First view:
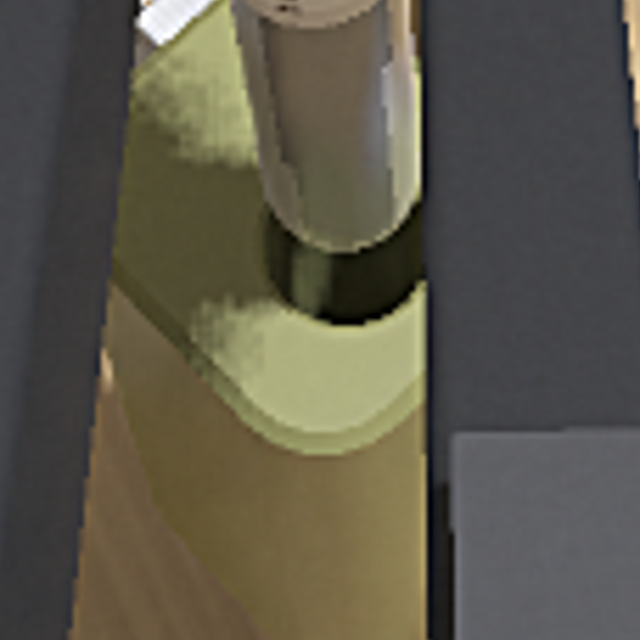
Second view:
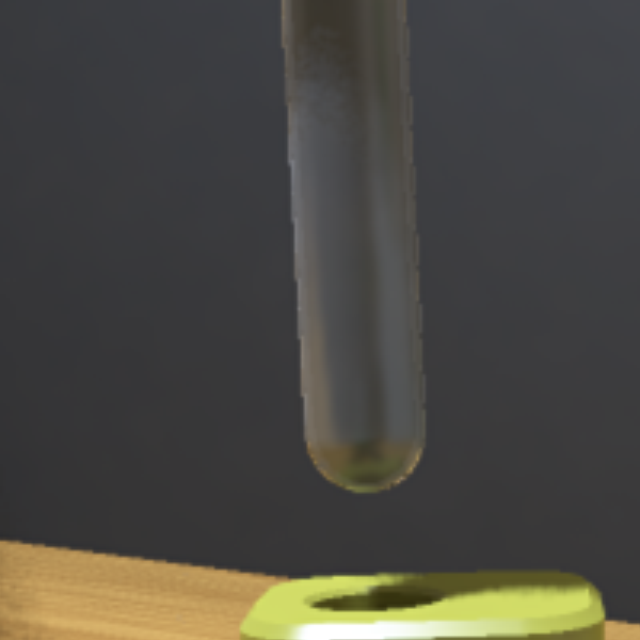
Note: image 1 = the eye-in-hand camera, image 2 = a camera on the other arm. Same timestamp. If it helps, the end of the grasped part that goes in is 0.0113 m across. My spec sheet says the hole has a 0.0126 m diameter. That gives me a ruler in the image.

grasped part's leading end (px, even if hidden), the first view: [344, 193]
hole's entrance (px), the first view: [346, 240]
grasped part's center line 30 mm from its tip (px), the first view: [325, 44]
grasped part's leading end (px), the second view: [368, 490]
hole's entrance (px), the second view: [375, 598]
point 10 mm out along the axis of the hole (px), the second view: [370, 493]
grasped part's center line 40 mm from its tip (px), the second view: [346, 55]
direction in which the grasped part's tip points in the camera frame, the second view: [0.04, 0.99, 0.15]
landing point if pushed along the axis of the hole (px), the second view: [373, 598]
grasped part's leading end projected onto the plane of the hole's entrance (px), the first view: [349, 240]
